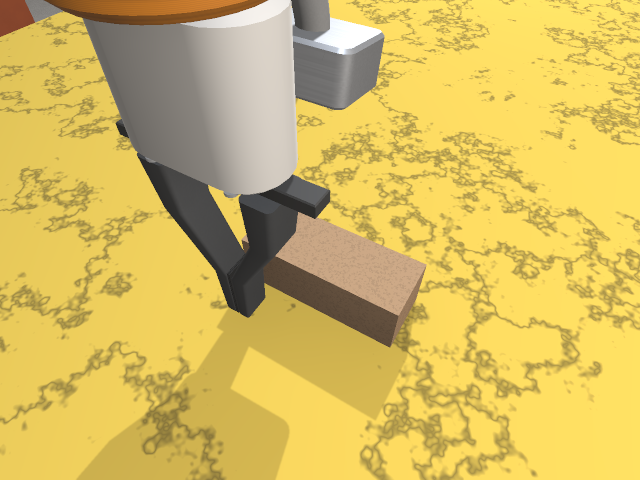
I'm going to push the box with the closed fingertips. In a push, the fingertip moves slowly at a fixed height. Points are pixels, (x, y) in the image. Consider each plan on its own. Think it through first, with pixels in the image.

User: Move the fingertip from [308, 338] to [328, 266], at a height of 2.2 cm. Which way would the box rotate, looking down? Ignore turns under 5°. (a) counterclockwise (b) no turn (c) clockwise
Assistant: Center of mass: [331, 270]
Looking along the push, its line passes 0.1 cm left of the center of mass.
That leaves almost no lever to turn it.
Answer: b

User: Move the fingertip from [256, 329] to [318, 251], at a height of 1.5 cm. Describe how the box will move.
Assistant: Center of mass: [331, 270]
Looking along the push, its line passes 1.2 cm left of the center of mass.
Pushing on the left turns it clockwise.
Answer: It slides, and turns clockwise by about 30° (seen from above).

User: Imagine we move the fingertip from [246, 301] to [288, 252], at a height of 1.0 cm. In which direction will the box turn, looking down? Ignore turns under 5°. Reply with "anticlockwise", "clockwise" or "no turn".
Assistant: Center of mass: [331, 270]
Looking along the push, its line passes 2.8 cm left of the center of mass.
Pushing on the left turns it clockwise.
Answer: clockwise

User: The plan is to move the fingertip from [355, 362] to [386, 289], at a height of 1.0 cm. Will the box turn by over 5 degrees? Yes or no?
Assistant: Center of mass: [331, 270]
Looking along the push, its line passes 2.9 cm right of the center of mass.
Pushing on the right turns it counterclockwise.
Answer: Yes

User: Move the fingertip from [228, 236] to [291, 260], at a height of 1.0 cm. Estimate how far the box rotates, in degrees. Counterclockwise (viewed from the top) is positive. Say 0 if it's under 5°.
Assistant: Center of mass: [331, 270]
The line of the push goes through the center of mass.
That leaves almost no lever to turn it.
Answer: 0
